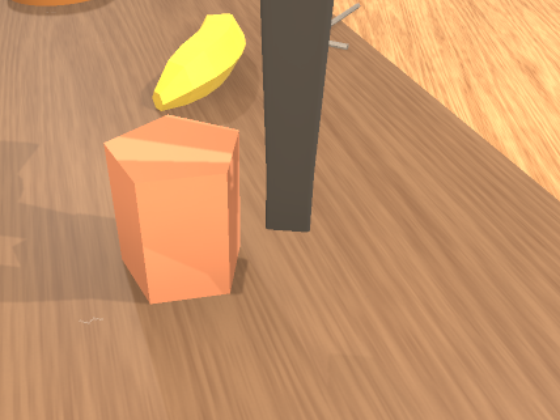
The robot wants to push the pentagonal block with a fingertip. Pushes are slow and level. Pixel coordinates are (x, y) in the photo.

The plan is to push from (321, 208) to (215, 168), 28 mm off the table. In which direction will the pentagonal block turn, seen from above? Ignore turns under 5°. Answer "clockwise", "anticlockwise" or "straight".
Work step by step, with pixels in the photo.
In the photo, it goes mostly left.
The center of mass is at (179, 209). Projected to the push's height, it's at (178, 190).
The push's line passes above the center of mass.
Pushing left, above the center of mass, turns it counterclockwise.
Answer: anticlockwise
